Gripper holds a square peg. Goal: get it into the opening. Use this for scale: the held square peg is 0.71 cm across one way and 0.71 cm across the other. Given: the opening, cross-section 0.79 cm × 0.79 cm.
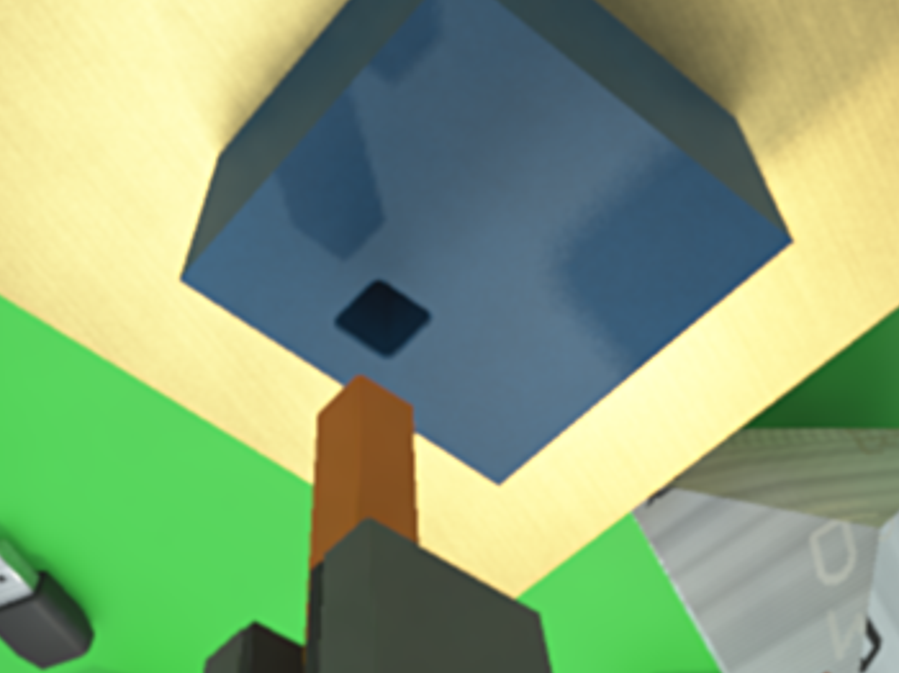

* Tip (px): (364, 411)
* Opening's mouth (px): (382, 320)
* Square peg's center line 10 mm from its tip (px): (364, 485)
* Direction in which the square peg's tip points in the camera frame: [0.00, -0.55, 0.83]
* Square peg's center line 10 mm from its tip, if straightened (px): (359, 484)
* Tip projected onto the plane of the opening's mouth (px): (371, 312)
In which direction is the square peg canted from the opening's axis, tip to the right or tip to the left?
Left
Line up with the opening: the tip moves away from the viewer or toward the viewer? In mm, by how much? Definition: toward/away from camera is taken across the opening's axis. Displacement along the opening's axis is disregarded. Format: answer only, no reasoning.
Away, 1.0 mm
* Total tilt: 3°
